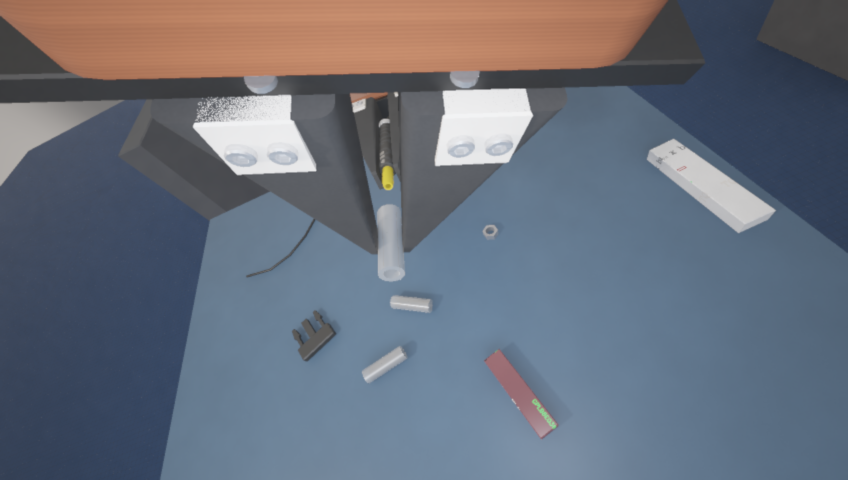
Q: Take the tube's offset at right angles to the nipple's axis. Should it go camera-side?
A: No.
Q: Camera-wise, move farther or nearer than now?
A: Farther
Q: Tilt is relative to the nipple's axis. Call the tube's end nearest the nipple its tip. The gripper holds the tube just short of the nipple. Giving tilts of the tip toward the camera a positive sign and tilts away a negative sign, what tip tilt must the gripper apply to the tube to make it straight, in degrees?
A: -8°
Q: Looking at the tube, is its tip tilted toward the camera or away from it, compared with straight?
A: toward
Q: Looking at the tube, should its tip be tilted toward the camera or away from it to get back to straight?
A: away
